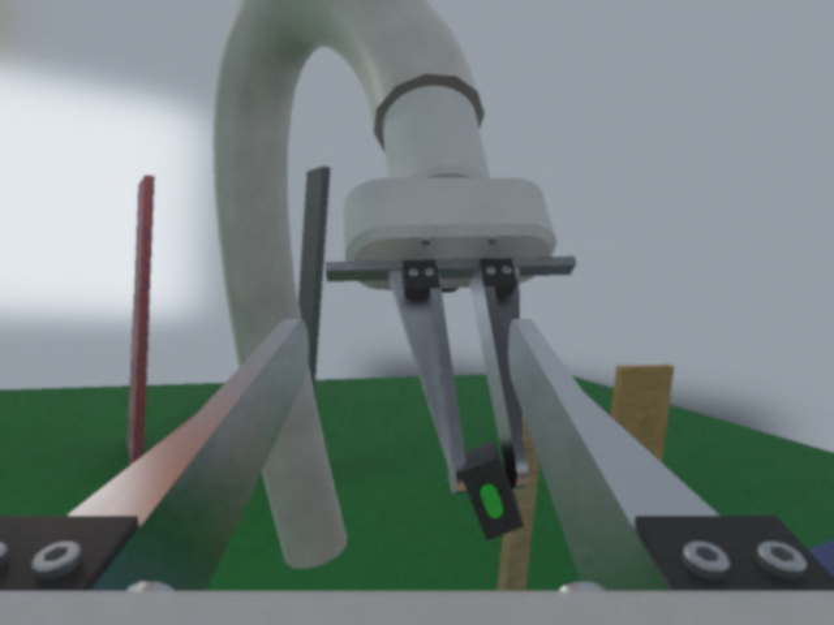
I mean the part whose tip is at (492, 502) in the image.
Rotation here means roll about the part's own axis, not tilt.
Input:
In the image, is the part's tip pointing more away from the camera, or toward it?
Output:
toward

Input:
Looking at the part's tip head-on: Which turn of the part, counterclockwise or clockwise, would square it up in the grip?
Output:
clockwise
